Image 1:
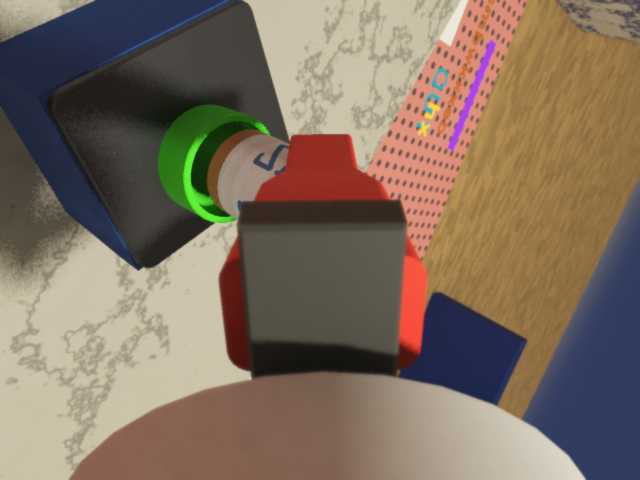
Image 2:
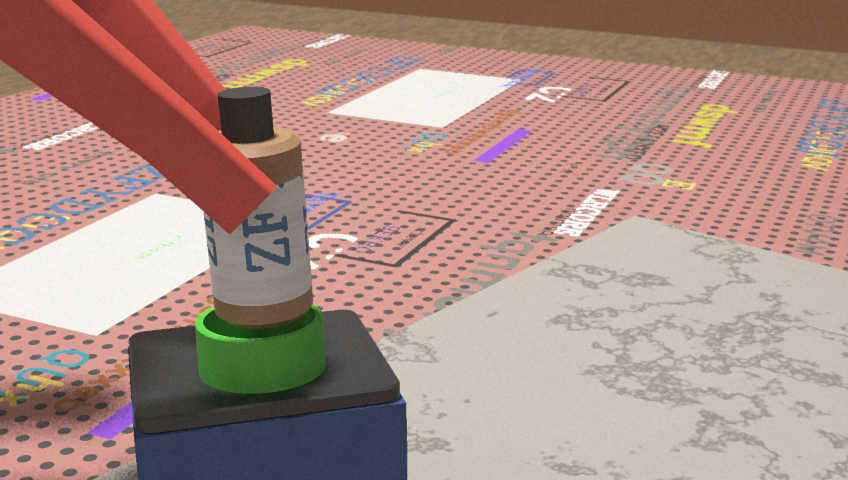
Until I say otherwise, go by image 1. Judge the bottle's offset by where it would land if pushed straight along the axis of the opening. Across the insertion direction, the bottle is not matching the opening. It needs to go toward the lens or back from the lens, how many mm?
Toward the lens, 1.1 mm.
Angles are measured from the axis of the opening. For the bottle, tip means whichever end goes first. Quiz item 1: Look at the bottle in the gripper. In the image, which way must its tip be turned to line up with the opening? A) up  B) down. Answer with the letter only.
B
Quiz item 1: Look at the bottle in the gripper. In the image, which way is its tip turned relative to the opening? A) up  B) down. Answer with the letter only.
A
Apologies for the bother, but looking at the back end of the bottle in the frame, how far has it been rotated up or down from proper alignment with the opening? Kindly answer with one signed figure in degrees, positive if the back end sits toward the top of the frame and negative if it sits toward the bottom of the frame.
-3.6°
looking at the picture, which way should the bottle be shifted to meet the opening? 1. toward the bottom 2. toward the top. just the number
1
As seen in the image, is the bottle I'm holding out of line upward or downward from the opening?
upward
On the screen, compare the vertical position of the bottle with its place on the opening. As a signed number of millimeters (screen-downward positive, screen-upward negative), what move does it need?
+1.0 mm
